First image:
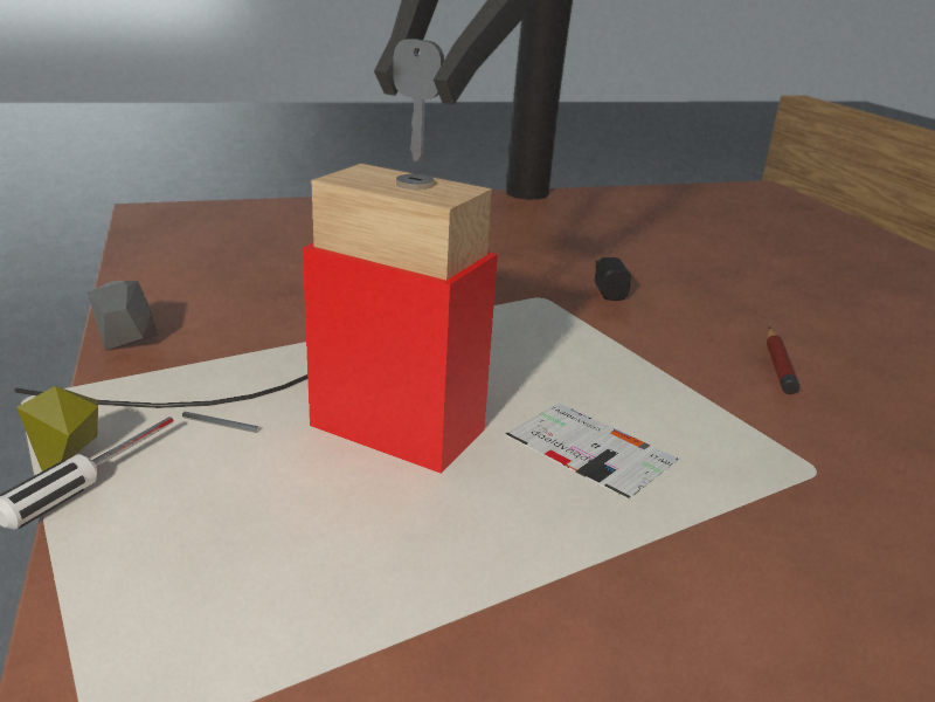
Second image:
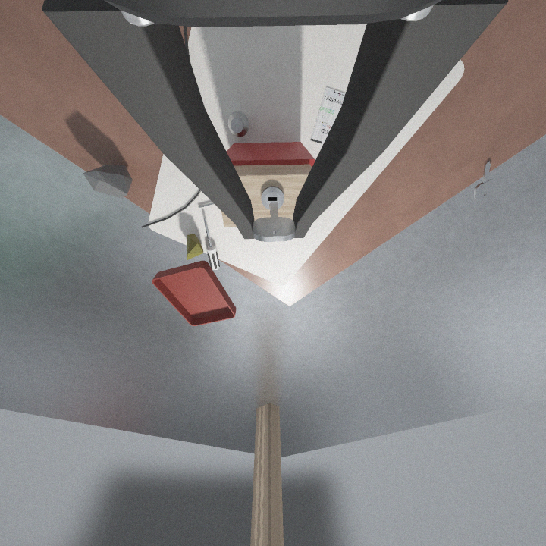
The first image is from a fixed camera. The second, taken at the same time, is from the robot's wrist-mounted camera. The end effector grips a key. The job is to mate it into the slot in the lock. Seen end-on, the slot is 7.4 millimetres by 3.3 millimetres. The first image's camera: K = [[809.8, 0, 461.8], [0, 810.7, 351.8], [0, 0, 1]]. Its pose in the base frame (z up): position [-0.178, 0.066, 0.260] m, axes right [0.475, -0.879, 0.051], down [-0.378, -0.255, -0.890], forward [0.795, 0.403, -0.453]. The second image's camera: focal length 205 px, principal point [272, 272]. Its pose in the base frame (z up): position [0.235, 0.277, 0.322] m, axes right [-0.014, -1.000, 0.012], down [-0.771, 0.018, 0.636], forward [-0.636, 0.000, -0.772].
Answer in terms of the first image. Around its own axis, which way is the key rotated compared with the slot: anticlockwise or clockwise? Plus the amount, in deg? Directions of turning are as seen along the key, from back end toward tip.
Can't tell exactly from this view: probably between 14° clockwise and 16° anticlockwise. I'd look again from closer, or from another side.

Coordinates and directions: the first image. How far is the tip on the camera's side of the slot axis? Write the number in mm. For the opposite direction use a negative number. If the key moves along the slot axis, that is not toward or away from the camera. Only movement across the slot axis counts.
0
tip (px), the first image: [416, 160]
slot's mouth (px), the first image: [415, 178]
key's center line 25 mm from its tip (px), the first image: [417, 109]
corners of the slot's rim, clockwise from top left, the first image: [407, 178], [410, 177], [423, 179], [419, 180]
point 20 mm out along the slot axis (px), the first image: [416, 139]
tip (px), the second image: [273, 202]
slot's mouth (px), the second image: [272, 199]
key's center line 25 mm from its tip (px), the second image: [273, 215]
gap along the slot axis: 9 mm
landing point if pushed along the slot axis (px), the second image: [272, 198]
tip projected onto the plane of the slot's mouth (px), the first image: [415, 178]
